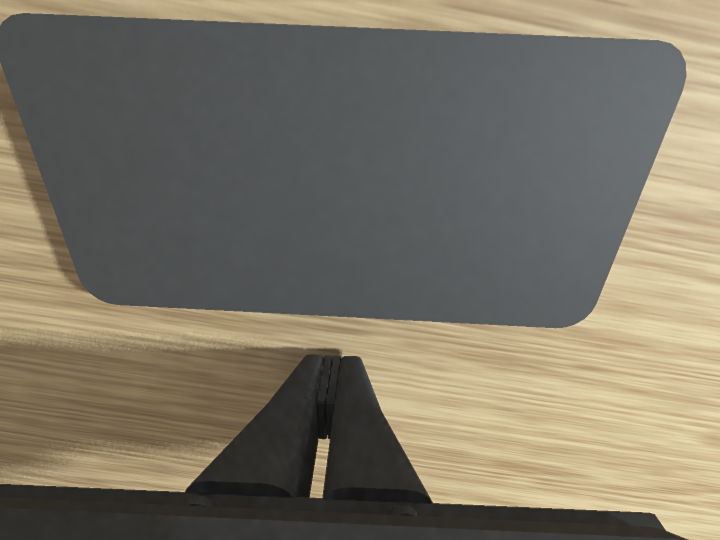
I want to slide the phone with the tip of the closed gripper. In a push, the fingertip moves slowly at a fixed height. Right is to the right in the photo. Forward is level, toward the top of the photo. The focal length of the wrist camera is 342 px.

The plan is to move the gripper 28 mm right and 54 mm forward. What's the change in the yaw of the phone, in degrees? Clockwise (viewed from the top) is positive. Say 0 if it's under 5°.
-27
